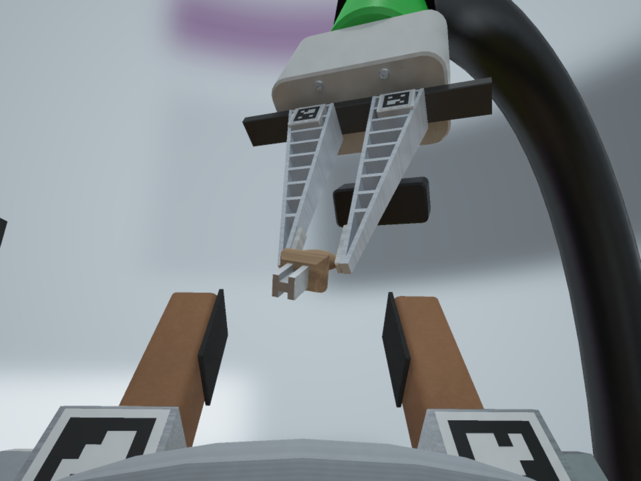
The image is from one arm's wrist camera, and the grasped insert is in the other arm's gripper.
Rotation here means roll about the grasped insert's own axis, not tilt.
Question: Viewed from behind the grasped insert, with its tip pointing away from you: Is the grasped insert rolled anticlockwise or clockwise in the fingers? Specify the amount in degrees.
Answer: 11 deg anticlockwise
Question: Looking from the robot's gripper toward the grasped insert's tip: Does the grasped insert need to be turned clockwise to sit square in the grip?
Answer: Yes
